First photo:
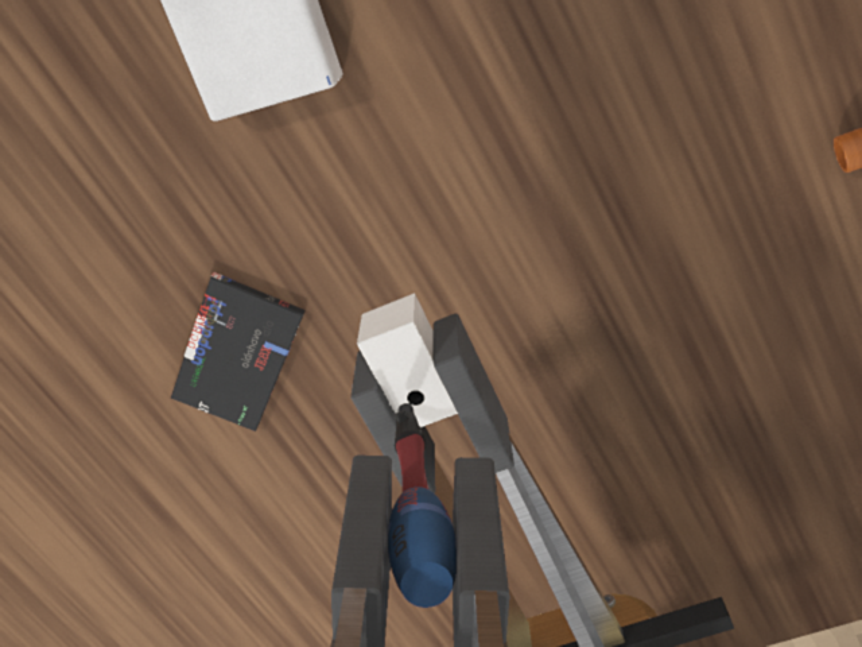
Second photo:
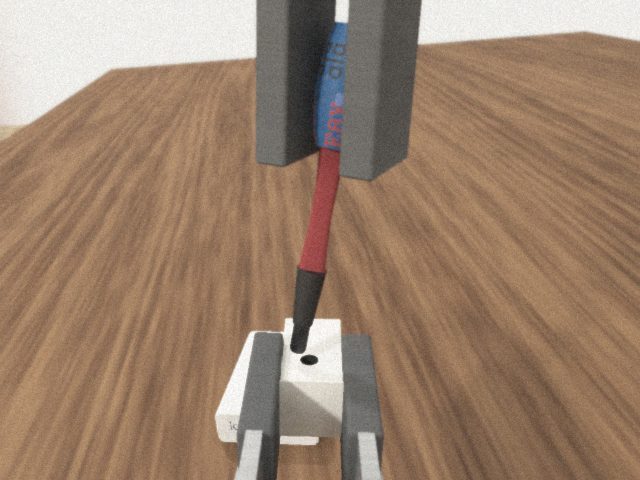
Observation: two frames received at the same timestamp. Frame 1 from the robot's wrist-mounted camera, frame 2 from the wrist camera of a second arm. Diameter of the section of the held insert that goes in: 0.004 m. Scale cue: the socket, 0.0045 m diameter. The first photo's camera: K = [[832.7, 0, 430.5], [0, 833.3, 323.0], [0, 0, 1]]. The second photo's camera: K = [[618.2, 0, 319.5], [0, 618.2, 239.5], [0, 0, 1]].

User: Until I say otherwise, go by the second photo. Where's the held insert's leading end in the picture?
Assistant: [297, 350]

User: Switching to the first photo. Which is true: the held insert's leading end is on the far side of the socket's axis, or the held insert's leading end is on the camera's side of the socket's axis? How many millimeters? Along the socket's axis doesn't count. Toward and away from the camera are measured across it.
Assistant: 1.7 mm to the far side

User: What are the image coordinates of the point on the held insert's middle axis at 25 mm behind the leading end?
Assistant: [410, 453]

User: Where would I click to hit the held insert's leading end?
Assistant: [405, 409]

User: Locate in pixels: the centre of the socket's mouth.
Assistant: [415, 397]

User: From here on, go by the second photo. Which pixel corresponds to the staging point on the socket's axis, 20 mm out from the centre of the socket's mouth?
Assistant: [310, 285]

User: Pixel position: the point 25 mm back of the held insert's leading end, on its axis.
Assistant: [315, 251]

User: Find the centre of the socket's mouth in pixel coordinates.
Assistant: [309, 359]

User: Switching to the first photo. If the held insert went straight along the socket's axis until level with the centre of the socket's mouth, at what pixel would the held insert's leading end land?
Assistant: [406, 403]

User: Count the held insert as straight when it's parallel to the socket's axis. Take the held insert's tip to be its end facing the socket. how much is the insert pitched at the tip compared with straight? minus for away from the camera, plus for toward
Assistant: -11°

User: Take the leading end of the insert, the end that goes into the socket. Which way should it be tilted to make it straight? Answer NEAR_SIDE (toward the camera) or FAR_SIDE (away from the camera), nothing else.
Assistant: NEAR_SIDE

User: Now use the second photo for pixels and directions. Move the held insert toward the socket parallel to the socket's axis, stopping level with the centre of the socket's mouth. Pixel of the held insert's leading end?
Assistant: [297, 360]

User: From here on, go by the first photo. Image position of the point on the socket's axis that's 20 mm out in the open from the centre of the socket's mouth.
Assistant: [414, 445]

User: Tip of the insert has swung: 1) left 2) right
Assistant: 1

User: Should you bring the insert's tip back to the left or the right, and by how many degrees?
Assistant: The right, 4°
